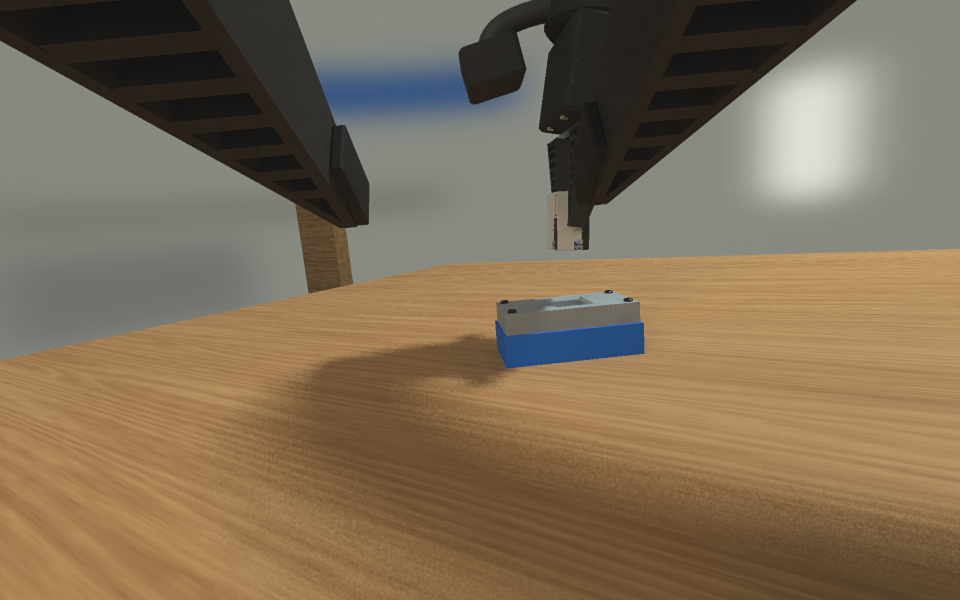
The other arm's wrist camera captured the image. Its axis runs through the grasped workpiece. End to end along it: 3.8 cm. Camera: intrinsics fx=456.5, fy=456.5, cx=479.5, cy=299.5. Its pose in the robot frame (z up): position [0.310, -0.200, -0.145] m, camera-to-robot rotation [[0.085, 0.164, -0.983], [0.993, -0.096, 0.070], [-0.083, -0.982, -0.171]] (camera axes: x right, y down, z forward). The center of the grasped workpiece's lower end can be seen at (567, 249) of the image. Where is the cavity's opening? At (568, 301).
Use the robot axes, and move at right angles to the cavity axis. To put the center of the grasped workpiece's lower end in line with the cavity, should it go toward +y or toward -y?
-y
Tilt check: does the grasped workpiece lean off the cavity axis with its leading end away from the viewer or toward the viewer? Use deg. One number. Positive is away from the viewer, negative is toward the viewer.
-0.7
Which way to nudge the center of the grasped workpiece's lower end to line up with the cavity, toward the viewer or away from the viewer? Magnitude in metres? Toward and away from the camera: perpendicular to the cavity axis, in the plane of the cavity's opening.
Can't tell exactly from this view: probably between 0.0130 m toward and 0.0030 m away. I'd look again from closer, or from another side.
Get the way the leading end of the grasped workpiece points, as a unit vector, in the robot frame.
[0.00, -0.05, -1.00]
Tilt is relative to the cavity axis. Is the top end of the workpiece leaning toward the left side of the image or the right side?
Right side
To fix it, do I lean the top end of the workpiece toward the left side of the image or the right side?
Left side
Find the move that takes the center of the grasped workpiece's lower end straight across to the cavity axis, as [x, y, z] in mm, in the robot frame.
[0.7, -1.1, 0.0]
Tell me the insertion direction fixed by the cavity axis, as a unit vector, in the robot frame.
[0.00, 0.00, -1.00]
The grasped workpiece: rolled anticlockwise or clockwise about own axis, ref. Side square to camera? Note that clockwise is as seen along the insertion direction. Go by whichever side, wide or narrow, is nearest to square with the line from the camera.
anticlockwise
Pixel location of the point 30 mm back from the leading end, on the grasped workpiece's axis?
(567, 204)
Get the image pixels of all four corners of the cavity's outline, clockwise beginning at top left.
(548, 299), (578, 296), (590, 303), (558, 306)
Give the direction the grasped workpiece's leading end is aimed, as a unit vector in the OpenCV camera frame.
[0.03, 0.99, 0.17]
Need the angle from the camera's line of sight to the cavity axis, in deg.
79.2°
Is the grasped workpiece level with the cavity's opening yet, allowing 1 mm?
no
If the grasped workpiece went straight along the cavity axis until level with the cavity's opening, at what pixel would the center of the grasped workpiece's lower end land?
(570, 300)
